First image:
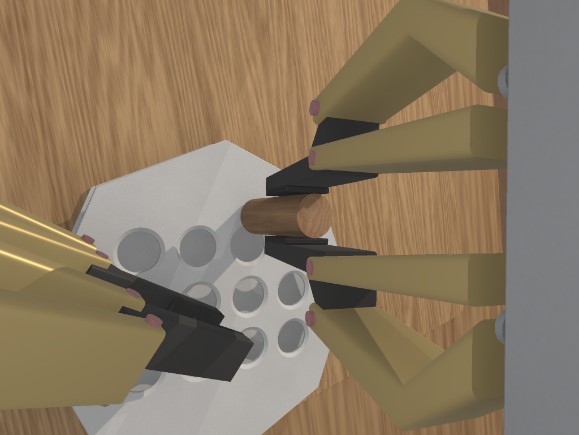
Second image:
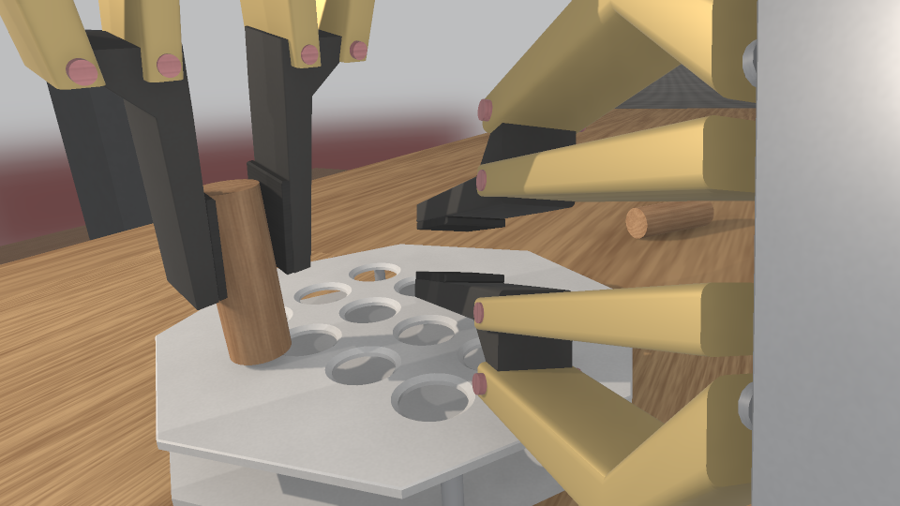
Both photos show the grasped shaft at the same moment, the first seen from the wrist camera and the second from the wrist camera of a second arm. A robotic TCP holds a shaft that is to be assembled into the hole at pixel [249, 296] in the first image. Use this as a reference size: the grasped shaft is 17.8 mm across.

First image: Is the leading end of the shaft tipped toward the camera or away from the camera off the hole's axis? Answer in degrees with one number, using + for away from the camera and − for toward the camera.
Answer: 1.0
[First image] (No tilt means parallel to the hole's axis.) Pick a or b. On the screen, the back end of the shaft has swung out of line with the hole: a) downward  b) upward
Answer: b
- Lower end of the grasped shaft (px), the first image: [256, 216]
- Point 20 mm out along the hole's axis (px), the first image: [269, 305]
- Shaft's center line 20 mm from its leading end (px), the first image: [276, 216]
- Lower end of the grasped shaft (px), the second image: [261, 348]
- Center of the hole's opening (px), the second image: [370, 309]
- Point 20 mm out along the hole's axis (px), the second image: [364, 255]
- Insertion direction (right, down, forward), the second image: [0.05, 0.95, 0.32]
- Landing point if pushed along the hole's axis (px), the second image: [262, 355]
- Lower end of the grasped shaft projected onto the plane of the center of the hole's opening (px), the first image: [254, 216]
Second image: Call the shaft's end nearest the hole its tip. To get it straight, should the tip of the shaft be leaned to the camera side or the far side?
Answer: Lean it 1.6° to the camera side.
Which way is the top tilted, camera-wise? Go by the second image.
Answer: Toward the camera.
